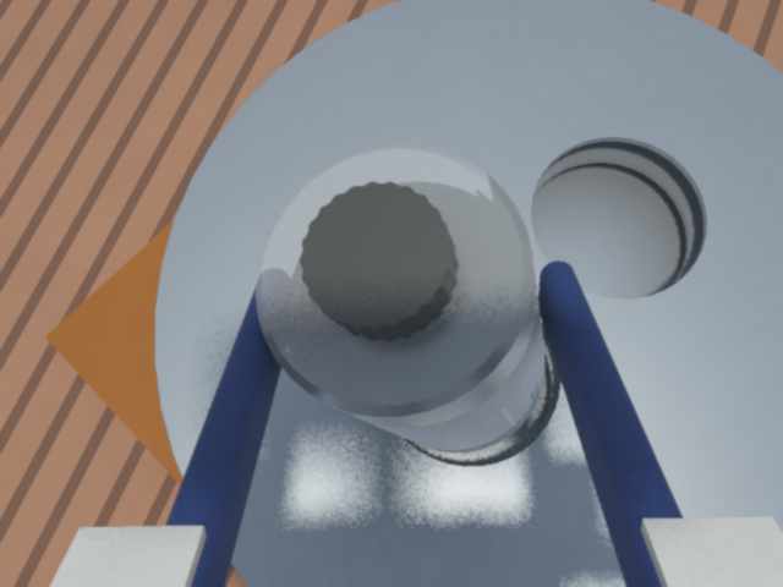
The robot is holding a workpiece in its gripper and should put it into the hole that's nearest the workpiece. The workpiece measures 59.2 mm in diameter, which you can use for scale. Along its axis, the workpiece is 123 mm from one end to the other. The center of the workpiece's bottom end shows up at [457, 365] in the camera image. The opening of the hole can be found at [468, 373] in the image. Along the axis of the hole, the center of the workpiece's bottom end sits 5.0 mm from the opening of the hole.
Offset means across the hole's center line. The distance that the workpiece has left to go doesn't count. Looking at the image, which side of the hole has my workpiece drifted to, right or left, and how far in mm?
Left, 4 mm
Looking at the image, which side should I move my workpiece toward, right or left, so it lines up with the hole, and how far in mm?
Right, 4 mm
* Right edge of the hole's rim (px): [560, 372]
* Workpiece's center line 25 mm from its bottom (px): [447, 351]
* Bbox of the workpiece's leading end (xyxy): [379, 288, 538, 446]
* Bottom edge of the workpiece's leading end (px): [459, 447]
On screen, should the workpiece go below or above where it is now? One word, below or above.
below
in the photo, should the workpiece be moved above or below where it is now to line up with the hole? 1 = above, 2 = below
2
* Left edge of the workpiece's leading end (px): [379, 368]
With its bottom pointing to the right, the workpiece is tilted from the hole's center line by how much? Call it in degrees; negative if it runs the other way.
10
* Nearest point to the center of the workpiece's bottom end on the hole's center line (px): [469, 370]
